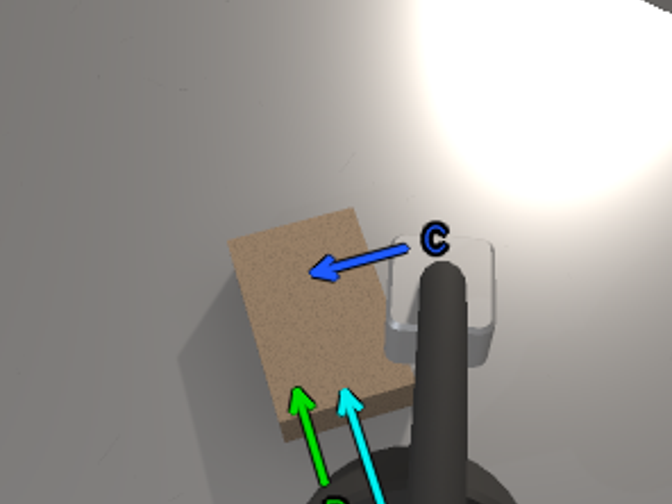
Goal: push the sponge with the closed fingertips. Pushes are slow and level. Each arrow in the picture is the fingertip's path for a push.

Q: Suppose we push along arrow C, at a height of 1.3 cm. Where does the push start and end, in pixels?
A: From (404, 248) to (314, 272)

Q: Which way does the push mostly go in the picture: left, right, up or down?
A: left

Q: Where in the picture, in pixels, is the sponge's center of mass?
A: (319, 322)

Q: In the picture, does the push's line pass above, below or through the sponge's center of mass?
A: Above it

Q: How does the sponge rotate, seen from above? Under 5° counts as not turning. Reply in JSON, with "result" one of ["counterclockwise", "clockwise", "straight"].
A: {"result": "counterclockwise"}
